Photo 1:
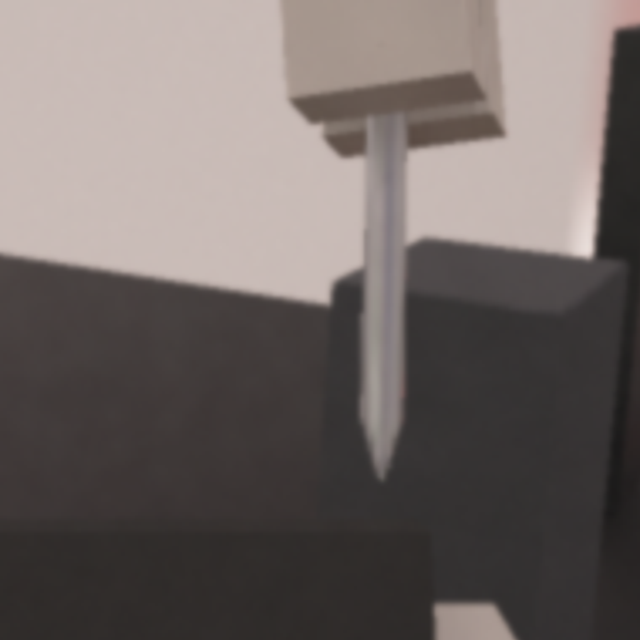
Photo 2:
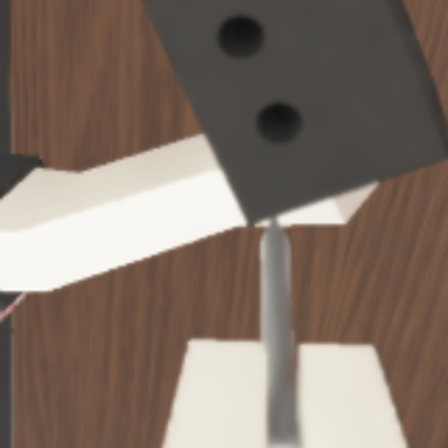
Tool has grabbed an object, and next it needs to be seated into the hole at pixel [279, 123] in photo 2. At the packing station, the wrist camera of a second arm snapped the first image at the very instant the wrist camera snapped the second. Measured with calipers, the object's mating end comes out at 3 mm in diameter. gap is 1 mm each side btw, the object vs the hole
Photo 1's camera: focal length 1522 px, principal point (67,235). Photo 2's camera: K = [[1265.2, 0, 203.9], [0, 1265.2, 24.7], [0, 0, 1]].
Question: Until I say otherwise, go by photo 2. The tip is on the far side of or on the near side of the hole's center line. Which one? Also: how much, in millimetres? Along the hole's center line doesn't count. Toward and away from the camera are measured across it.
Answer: 9.8 mm to the far side

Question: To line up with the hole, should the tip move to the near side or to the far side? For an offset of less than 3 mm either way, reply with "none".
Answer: near side

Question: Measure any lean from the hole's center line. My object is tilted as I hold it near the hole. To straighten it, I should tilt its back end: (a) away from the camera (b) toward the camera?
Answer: b

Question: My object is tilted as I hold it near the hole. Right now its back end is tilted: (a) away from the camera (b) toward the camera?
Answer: a
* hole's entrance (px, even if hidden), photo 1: (248,524)
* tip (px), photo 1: (380,479)
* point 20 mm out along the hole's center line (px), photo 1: (240,257)
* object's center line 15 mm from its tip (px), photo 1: (384,271)
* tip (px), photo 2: (274,217)
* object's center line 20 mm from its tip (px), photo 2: (278,344)
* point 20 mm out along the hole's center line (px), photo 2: (283,224)
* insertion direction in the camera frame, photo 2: [0.03, -0.40, 0.92]
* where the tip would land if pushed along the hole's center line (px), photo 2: (273,202)
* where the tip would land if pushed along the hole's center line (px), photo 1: (382,521)

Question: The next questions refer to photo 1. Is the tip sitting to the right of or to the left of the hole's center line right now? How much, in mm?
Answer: 9.5 mm right

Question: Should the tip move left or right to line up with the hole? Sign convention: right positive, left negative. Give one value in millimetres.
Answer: -9.5
